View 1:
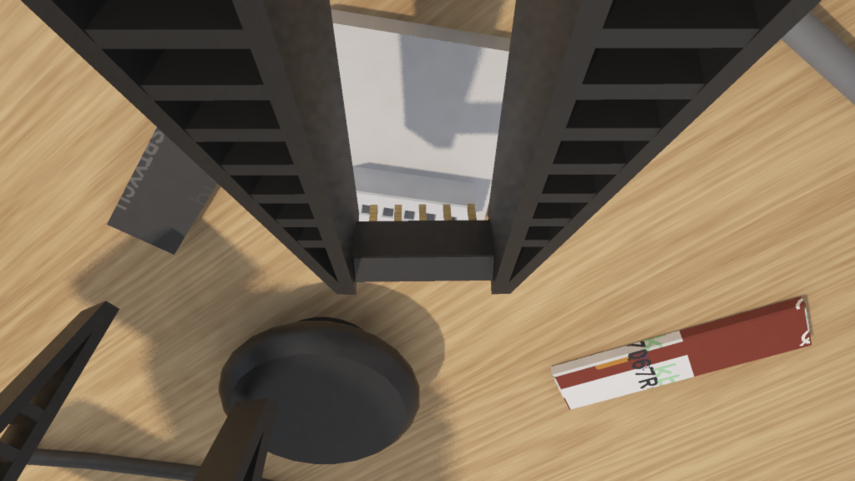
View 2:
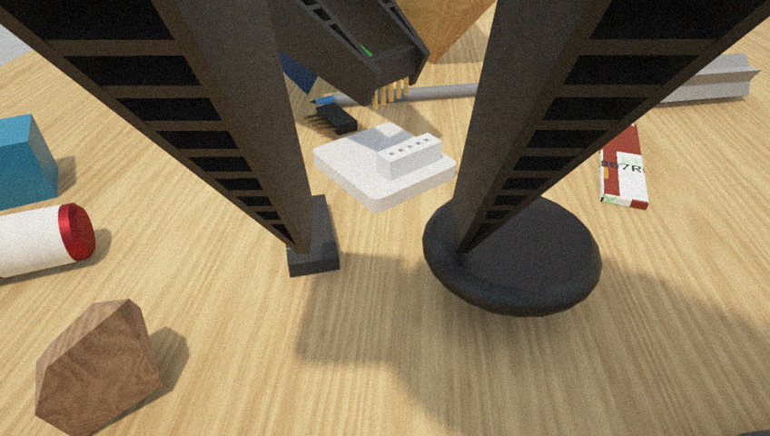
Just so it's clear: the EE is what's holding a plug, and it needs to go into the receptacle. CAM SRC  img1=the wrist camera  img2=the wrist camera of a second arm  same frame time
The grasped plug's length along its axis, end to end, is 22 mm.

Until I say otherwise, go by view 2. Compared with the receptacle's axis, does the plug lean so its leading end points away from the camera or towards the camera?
towards
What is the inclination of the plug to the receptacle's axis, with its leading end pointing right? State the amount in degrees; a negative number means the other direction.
+3
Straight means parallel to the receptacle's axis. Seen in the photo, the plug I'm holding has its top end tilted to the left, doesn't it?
Yes
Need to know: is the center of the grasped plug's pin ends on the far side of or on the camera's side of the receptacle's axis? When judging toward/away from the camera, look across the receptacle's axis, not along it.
far side
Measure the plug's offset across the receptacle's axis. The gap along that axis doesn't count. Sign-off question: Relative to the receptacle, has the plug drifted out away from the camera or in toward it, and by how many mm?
Out away from the camera, 12 mm
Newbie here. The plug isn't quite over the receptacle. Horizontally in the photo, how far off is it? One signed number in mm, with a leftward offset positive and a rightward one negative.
+9 mm
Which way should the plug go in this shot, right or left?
It should go right.
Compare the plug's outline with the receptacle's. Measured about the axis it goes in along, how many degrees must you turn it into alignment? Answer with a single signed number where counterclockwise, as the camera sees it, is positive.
-10 degrees
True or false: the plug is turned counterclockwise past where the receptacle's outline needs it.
True
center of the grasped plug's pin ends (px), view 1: (422, 207)
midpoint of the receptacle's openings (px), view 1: (409, 215)
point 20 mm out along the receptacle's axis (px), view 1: (408, 271)
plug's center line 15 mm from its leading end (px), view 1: (423, 248)
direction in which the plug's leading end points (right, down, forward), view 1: [-0.02, -0.57, 0.82]
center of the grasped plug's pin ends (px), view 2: (391, 101)
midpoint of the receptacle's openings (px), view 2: (409, 146)
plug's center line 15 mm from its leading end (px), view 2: (390, 67)
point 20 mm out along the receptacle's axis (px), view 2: (411, 104)
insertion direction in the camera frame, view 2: [-0.01, 0.78, 0.62]
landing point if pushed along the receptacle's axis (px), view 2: (390, 133)
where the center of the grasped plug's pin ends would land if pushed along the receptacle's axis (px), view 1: (422, 165)
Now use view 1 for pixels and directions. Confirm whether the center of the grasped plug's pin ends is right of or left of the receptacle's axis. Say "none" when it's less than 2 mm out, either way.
right
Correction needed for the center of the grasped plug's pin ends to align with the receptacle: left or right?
left
